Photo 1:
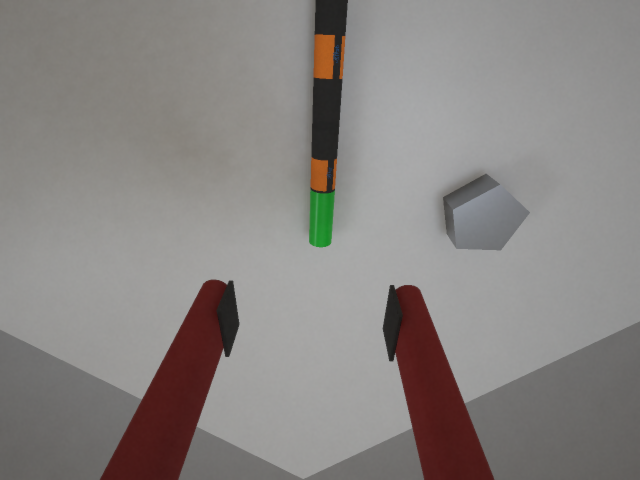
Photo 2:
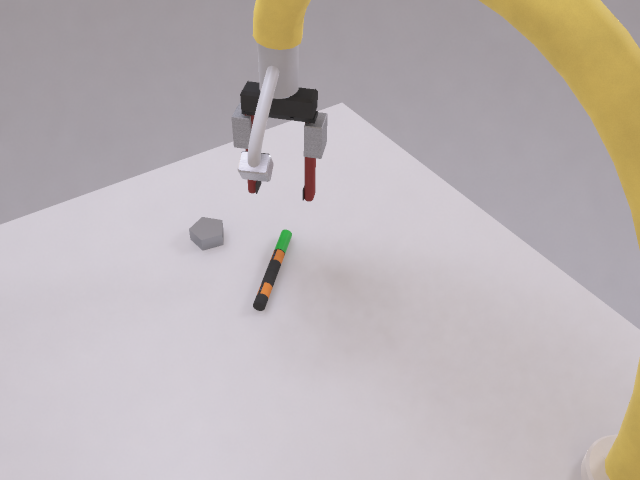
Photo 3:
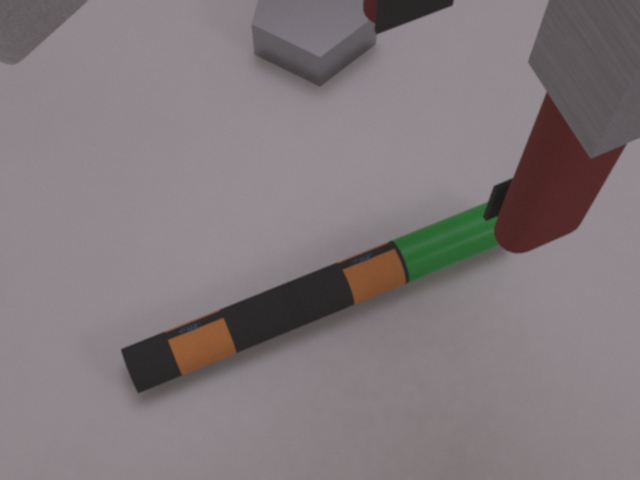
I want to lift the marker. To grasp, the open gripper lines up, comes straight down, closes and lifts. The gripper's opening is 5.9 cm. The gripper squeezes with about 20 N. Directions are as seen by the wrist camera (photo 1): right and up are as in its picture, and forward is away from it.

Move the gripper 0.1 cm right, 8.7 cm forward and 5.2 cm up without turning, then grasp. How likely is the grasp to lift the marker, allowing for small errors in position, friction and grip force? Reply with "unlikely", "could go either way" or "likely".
likely

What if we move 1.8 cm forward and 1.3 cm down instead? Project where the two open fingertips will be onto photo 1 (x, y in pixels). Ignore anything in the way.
(247, 323) and (377, 327)

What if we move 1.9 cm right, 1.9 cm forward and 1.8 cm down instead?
(289, 334) and (418, 338)
